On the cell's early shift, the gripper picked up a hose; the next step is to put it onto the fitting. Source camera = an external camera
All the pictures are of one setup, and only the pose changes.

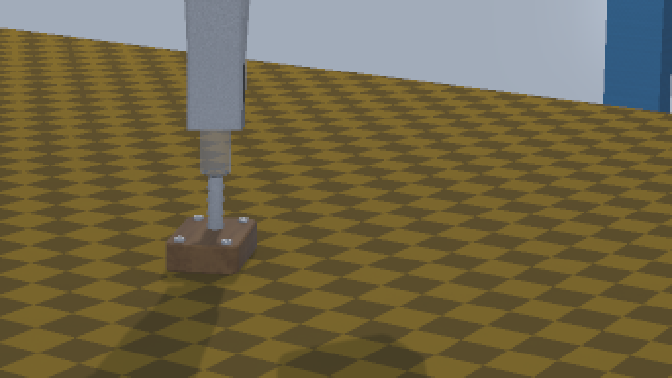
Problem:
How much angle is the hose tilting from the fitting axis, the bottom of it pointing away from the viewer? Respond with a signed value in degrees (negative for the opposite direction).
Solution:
0
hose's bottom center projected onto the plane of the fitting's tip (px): (215, 176)
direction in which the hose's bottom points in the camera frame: [-0.02, 0.99, 0.14]

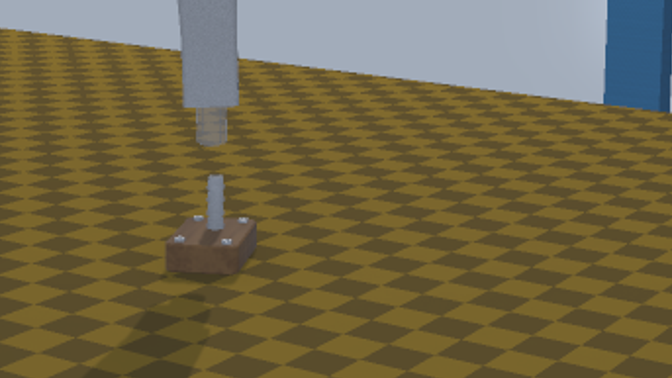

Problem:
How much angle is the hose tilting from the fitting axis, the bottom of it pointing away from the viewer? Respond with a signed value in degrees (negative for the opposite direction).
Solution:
10
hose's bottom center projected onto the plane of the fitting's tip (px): (211, 176)
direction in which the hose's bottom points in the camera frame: [-0.02, 0.95, 0.31]

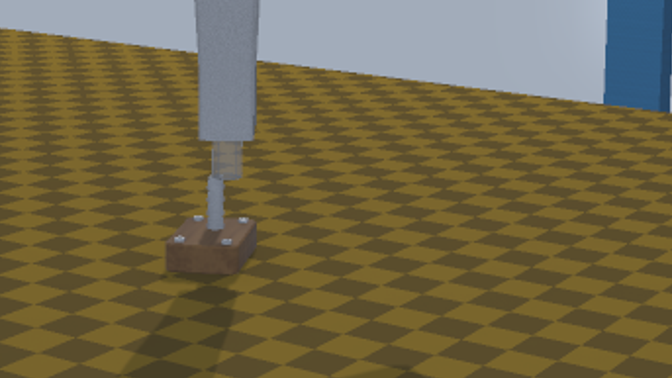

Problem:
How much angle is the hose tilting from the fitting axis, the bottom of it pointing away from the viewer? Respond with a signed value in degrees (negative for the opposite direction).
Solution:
0
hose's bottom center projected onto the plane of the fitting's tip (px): (227, 178)
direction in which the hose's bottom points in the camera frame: [-0.02, 0.99, 0.14]

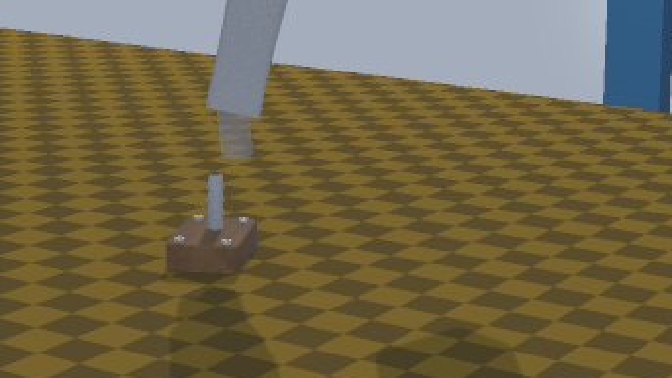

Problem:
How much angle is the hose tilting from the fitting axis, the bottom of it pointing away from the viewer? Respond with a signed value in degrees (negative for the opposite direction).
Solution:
9
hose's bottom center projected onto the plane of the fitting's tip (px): (237, 176)
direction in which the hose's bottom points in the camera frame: [0.07, 0.95, 0.30]

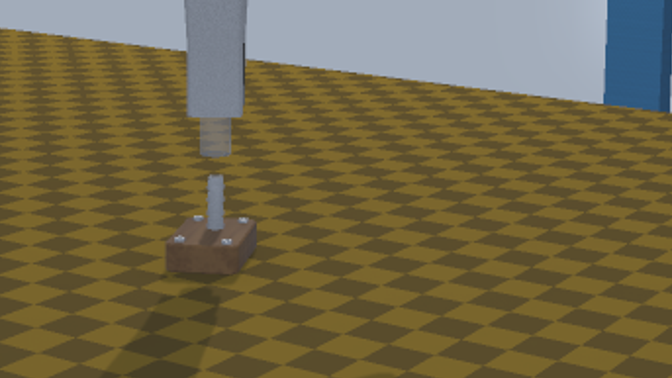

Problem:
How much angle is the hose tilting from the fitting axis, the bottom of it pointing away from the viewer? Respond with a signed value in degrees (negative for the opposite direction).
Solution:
0
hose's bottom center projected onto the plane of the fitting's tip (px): (215, 176)
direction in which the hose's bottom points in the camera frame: [-0.02, 0.99, 0.14]

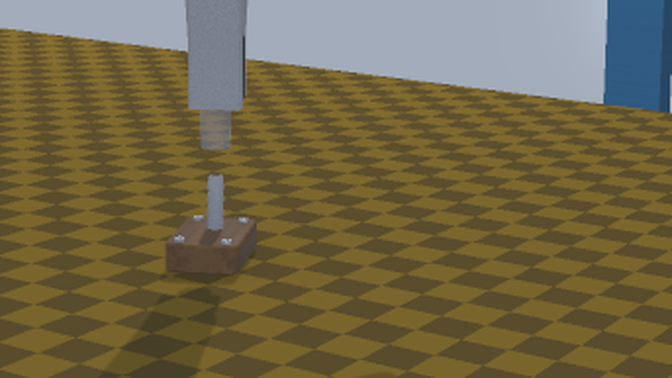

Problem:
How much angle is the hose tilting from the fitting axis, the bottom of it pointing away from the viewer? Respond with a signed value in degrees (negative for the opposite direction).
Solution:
-4
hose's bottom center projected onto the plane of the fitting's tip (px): (215, 175)
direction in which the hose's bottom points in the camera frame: [-0.03, 1.00, 0.07]

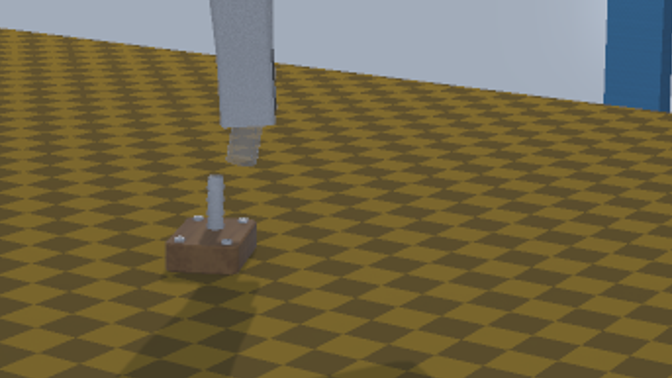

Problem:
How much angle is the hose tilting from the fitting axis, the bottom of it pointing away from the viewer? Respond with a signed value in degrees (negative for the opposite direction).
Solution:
-28
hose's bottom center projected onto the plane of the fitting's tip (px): (241, 178)
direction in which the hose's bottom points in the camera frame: [-0.13, 0.93, -0.35]

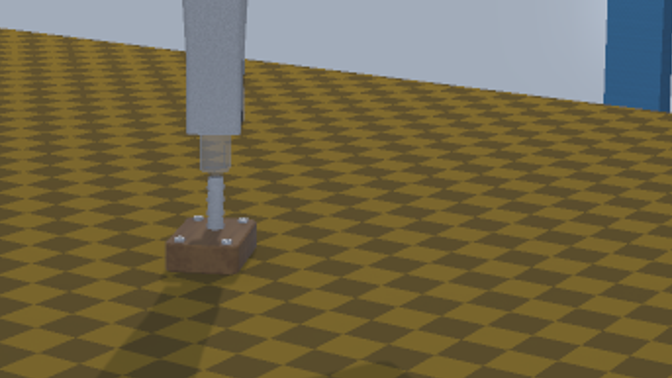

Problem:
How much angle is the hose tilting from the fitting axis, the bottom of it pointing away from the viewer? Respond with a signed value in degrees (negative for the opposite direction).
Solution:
1
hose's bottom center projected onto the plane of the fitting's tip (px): (214, 174)
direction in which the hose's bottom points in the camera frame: [-0.03, 0.99, 0.16]
